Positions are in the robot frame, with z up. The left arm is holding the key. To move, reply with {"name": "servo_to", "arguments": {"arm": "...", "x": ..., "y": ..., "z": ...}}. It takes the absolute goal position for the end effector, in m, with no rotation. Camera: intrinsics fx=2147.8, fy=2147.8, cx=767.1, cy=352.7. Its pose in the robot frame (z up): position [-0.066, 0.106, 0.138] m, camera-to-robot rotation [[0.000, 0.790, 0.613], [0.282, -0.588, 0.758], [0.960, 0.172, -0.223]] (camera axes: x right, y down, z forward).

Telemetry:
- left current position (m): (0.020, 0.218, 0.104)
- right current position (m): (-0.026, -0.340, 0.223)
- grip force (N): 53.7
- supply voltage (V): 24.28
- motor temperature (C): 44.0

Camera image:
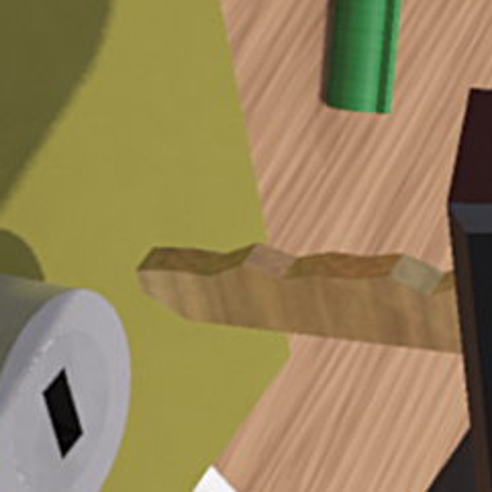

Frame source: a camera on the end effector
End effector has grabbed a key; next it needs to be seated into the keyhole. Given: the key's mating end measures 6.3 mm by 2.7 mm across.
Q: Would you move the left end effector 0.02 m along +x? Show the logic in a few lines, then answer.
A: Now at (0.020, 0.218, 0.104)
Move by (0.020, 0.000, 0.000)
x: 0.020 + 0.020 = 0.040
y: 0.218 + 0.000 = 0.218
z: 0.104 + 0.000 = 0.104
So: {"name": "servo_to", "arguments": {"arm": "left", "x": 0.040, "y": 0.218, "z": 0.104}}

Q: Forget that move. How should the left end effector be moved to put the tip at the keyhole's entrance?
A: {"name": "servo_to", "arguments": {"arm": "left", "x": 0.031, "y": 0.214, "z": 0.097}}
